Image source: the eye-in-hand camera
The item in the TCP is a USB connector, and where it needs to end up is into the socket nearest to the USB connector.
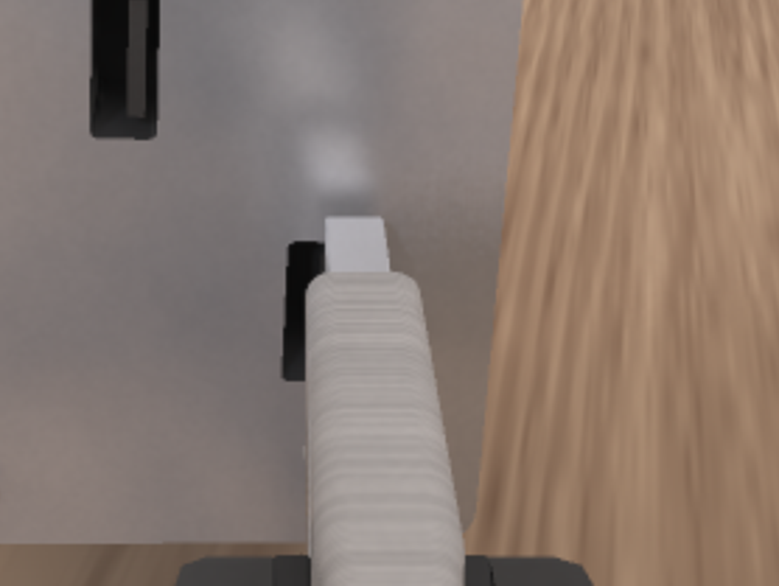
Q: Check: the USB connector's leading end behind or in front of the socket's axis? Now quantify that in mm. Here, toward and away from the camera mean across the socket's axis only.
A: In front, 3 mm
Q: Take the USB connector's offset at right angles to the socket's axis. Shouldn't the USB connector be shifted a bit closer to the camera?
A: No
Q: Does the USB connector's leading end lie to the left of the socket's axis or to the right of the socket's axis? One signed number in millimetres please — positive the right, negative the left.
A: +3
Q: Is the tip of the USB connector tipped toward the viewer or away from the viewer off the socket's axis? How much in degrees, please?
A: Away, 1°
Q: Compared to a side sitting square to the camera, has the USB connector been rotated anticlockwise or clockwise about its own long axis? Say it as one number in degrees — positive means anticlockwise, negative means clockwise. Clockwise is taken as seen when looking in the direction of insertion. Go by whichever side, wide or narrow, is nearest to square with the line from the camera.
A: -5
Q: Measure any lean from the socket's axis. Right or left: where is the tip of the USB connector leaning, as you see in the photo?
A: right
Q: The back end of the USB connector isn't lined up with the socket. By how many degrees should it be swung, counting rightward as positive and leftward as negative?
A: +3°
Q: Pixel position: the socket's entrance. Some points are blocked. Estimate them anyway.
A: (316, 312)
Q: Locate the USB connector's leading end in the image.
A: (353, 285)
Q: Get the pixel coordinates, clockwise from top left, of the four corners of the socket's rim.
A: (287, 241), (352, 242), (343, 381), (281, 381)
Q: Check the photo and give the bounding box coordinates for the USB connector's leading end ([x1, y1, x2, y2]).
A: [323, 215, 383, 352]
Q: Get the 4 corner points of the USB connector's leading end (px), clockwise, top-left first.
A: (324, 215), (383, 215), (380, 352), (323, 352)
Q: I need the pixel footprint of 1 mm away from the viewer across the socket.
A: 11.0
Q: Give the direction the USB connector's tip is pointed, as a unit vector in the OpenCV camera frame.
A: [0.00, -0.28, 0.96]
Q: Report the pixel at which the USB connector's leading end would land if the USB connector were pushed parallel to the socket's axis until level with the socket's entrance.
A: (349, 270)
